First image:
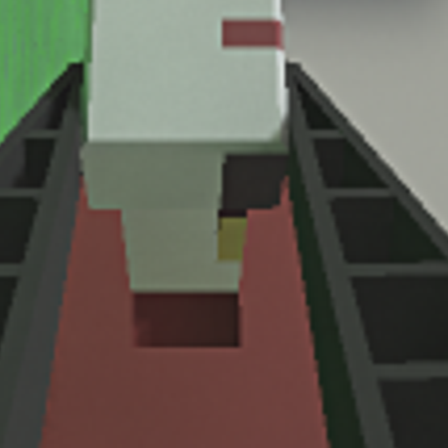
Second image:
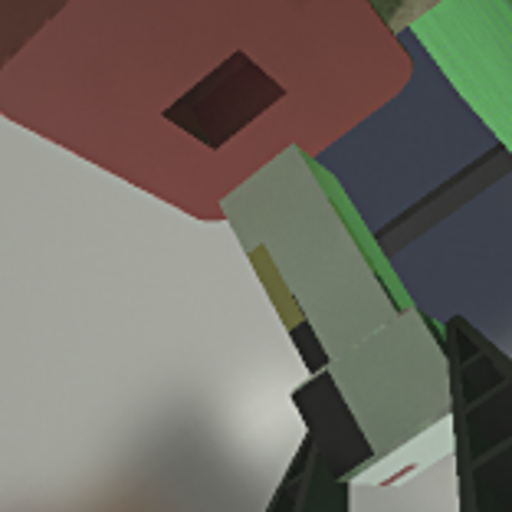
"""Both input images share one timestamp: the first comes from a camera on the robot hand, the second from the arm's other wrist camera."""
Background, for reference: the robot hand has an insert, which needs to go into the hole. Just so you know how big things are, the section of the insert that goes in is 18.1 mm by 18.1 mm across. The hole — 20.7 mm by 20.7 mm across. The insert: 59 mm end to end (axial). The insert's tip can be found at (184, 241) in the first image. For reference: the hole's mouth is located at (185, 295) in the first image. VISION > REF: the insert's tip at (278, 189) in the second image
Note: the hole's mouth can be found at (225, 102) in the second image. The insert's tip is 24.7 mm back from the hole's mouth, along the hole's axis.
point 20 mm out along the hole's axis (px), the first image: (185, 257)
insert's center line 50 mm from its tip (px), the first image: (184, 94)
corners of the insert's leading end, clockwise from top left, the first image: (133, 193), (235, 193), (238, 290), (130, 290)
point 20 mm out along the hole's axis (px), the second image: (264, 170)
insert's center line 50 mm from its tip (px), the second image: (403, 404)
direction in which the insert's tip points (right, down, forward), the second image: [-0.48, -0.82, 0.32]
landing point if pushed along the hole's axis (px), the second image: (229, 104)
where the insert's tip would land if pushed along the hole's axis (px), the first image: (184, 290)

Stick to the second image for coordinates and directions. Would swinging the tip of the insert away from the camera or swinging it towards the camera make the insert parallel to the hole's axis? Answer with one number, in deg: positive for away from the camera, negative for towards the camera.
0

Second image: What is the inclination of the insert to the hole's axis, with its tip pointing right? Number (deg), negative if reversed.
0

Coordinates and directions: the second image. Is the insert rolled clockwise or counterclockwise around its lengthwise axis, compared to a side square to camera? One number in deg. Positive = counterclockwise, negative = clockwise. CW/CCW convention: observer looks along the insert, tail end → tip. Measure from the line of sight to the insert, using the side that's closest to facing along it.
14

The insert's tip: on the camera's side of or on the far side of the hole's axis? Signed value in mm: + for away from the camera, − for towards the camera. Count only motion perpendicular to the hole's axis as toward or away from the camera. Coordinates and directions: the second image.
1
